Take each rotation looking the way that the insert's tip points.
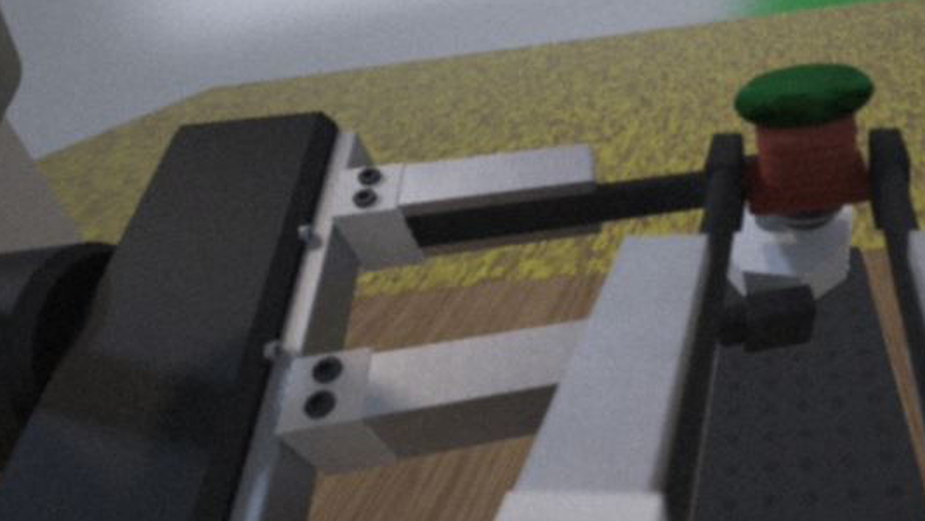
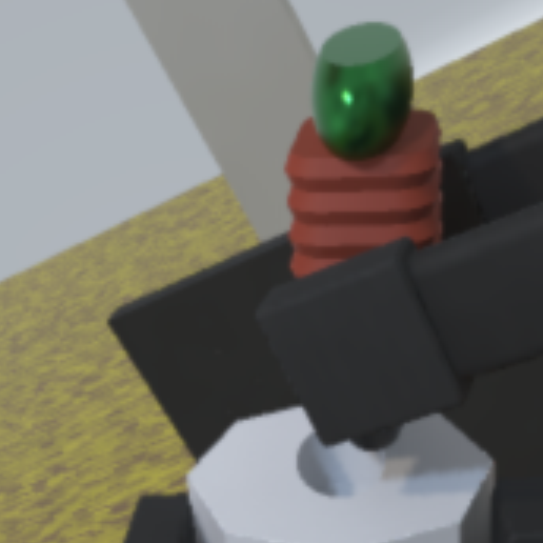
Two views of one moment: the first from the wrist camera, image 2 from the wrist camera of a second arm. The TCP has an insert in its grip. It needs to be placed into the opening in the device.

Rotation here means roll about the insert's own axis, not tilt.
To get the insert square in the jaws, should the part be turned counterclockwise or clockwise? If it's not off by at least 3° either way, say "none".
clockwise
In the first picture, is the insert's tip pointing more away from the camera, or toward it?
away
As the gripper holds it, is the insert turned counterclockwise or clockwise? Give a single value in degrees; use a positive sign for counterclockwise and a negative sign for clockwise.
+7
